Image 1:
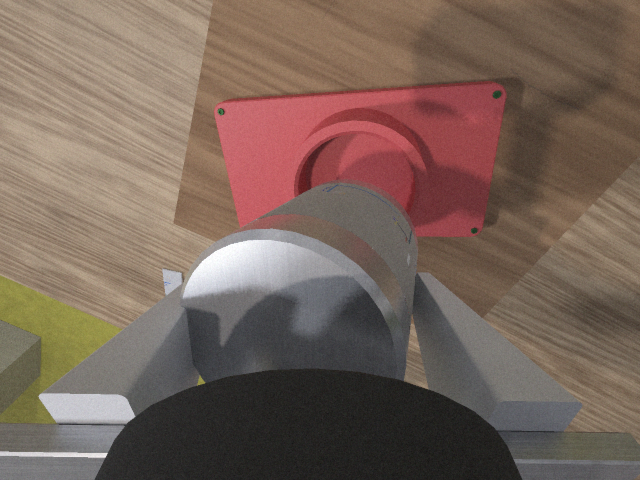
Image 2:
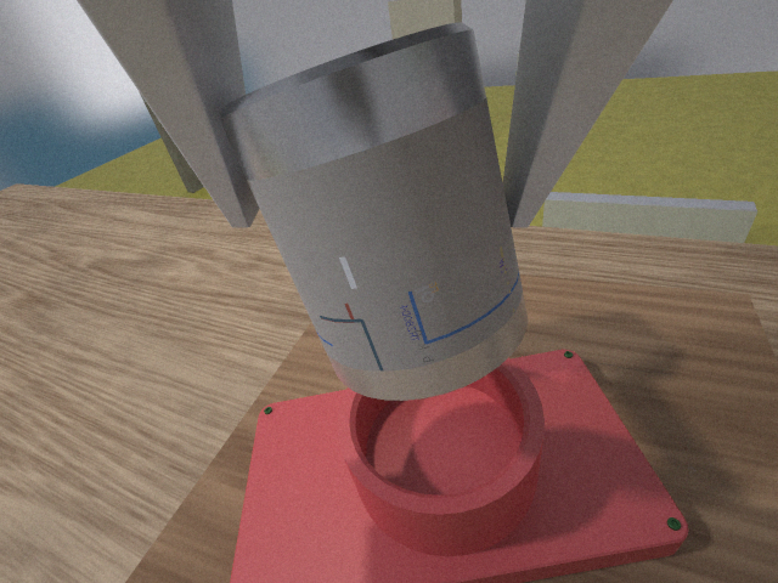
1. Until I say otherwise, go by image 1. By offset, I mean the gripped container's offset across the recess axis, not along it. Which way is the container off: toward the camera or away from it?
Away from the camera, 6 mm.
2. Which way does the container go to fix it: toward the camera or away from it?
Toward the camera, 6 mm.
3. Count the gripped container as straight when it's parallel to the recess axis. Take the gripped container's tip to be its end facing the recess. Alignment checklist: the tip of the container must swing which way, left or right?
left
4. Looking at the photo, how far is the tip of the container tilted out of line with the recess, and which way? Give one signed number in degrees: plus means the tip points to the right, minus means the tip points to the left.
10°
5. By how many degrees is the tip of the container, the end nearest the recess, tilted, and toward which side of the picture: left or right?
10° to the right
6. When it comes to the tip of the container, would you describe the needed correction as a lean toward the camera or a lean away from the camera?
Toward
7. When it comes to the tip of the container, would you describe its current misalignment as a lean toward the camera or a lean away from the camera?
Away
